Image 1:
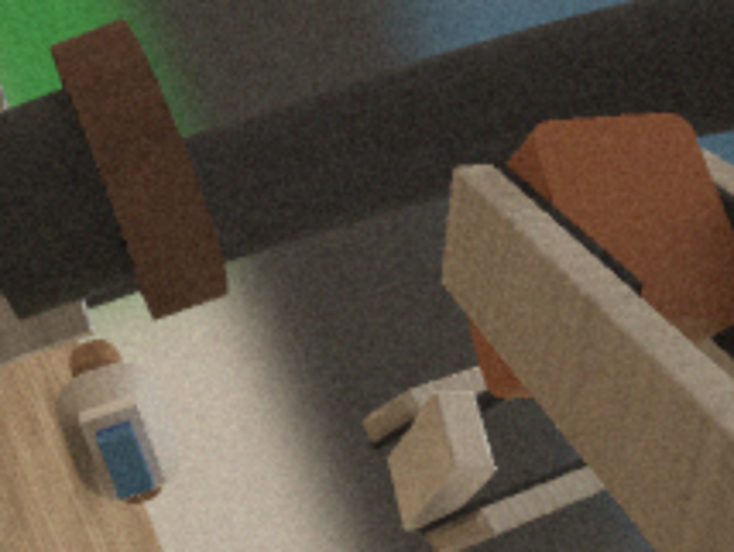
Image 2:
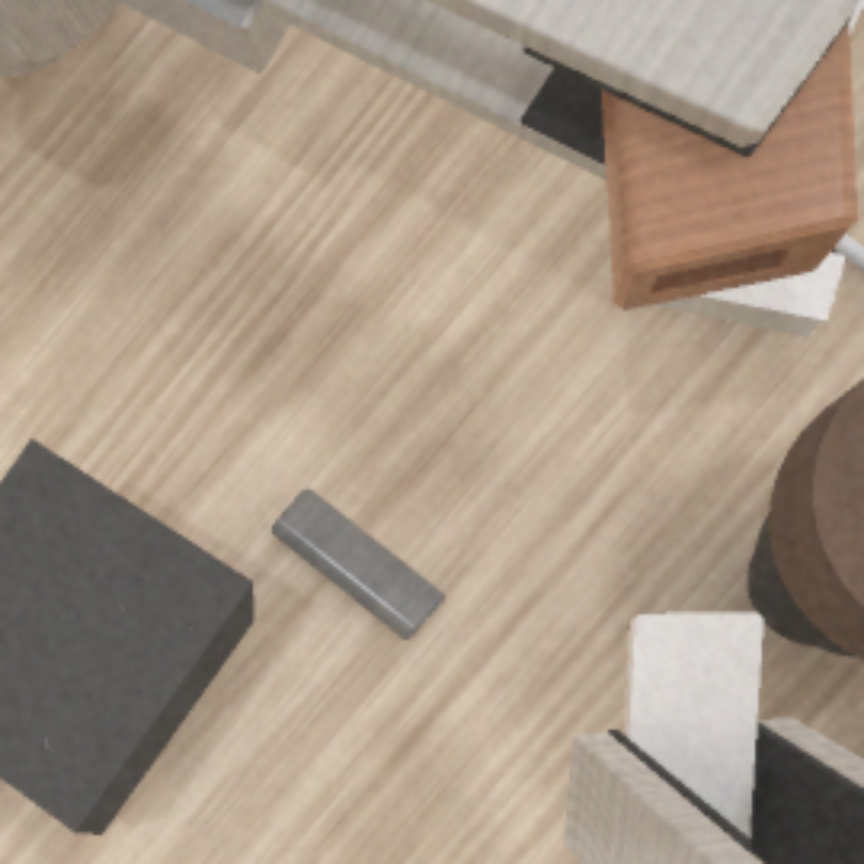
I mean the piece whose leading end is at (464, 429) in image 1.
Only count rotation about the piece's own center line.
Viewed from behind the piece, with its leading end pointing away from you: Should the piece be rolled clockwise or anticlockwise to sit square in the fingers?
Clockwise

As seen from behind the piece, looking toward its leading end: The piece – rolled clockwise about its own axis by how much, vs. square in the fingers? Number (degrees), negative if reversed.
-19
